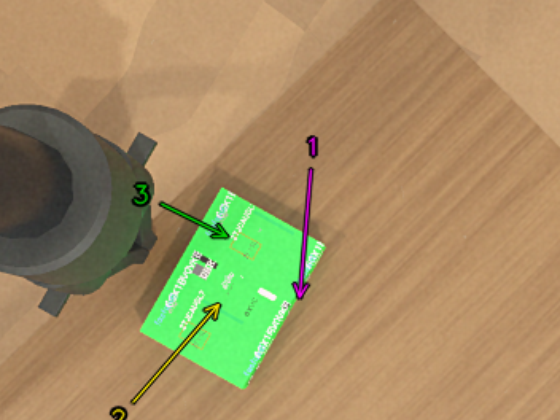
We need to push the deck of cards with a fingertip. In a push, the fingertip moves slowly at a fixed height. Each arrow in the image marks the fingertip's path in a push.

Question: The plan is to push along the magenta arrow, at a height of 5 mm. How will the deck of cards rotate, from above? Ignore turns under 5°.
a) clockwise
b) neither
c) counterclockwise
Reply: a
